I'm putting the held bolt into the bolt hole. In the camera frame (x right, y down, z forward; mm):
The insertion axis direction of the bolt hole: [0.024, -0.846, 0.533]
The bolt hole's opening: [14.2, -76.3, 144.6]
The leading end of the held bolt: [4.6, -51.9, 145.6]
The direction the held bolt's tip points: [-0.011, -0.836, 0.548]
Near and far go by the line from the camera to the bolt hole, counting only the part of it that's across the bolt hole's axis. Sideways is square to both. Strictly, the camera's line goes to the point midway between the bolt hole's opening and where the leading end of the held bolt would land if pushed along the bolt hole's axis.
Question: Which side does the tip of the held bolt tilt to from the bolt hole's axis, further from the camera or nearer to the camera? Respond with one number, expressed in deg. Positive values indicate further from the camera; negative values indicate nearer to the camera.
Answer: +1

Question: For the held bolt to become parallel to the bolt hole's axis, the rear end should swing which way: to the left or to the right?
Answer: left

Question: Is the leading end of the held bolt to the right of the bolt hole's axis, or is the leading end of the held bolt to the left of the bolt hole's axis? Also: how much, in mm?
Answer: left, 10.1 mm

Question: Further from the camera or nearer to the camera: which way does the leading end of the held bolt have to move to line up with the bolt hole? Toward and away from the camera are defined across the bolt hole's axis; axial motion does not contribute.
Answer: nearer
